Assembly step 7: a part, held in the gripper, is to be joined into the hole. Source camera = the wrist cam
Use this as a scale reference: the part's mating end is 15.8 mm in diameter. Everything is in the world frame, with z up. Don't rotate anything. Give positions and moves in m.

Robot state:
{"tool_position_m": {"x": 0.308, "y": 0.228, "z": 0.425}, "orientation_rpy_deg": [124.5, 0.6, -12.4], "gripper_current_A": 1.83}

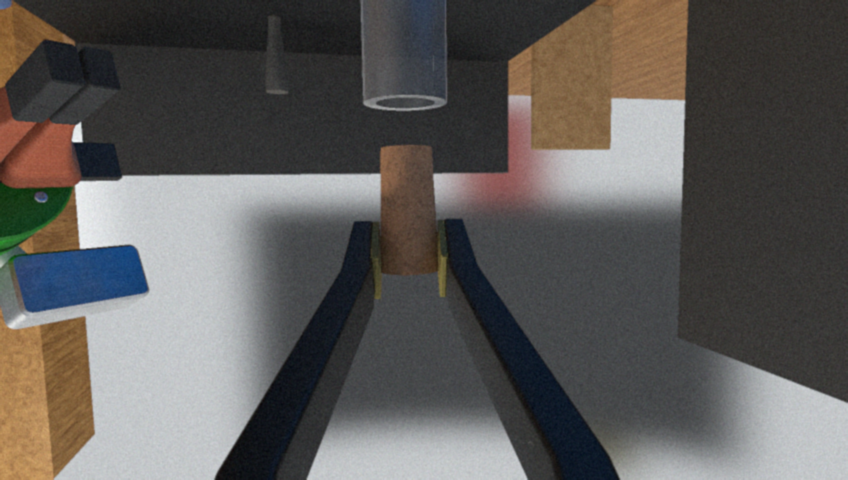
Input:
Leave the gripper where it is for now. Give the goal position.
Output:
{"x": 0.308, "y": 0.228, "z": 0.425}
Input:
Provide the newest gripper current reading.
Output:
1.83 A
